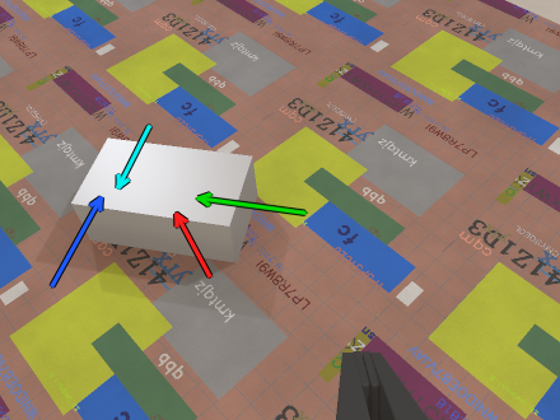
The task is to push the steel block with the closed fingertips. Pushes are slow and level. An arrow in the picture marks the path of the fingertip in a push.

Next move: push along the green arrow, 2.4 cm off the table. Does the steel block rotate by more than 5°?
No
